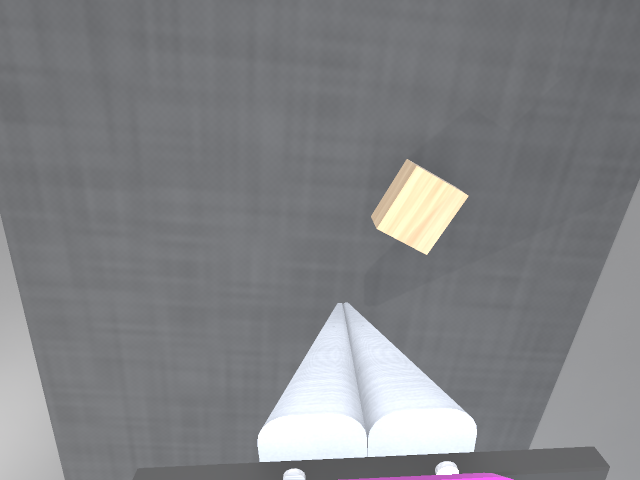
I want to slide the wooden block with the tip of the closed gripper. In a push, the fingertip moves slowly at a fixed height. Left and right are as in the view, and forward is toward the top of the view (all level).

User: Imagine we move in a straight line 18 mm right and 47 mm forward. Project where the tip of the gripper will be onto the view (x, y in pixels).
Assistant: [394, 212]

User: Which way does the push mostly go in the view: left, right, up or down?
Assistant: up

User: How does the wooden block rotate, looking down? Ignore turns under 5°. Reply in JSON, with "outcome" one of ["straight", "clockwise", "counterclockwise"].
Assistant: {"outcome": "clockwise"}

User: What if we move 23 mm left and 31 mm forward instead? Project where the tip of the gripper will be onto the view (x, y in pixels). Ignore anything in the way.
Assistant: [285, 253]

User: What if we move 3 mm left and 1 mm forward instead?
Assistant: [336, 318]
